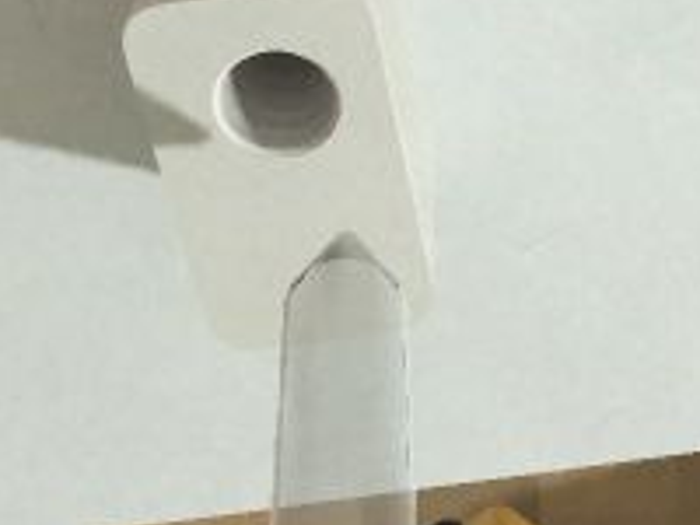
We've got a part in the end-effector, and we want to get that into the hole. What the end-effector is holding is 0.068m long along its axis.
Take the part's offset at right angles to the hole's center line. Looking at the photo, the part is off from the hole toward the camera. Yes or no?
No
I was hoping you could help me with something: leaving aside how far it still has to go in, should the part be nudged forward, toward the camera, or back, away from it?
forward
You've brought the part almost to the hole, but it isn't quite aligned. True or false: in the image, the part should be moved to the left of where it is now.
True
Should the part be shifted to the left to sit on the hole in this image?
Yes
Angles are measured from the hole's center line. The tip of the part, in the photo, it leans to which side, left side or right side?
left
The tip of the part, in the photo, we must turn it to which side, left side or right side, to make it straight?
right
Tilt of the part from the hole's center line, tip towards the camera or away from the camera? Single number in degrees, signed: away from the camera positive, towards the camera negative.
1
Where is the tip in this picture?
[346, 243]
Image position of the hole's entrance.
[276, 104]
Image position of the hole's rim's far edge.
[271, 152]
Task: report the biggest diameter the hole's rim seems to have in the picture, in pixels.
117 px
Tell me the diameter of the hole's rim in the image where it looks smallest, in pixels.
98 px
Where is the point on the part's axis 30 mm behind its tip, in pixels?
[343, 440]
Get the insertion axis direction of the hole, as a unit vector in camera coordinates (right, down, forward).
[-0.01, -0.47, 0.88]
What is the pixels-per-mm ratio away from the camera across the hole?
7.7
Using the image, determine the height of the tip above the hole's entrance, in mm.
13.2 mm
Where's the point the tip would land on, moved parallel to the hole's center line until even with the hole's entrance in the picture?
[351, 172]
